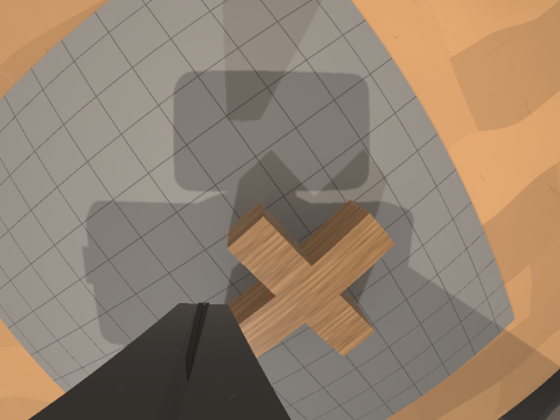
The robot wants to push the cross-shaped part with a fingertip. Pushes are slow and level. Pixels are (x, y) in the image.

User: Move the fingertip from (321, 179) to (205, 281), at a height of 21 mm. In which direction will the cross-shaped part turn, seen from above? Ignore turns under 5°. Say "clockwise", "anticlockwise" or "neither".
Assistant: anticlockwise
